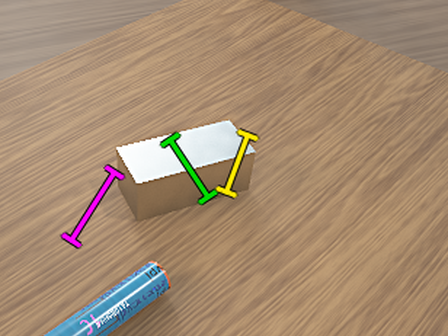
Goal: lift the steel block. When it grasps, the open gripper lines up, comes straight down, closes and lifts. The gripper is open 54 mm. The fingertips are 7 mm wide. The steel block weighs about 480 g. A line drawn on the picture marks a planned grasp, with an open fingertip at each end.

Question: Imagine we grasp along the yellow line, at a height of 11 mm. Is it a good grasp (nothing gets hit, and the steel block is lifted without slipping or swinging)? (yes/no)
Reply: no
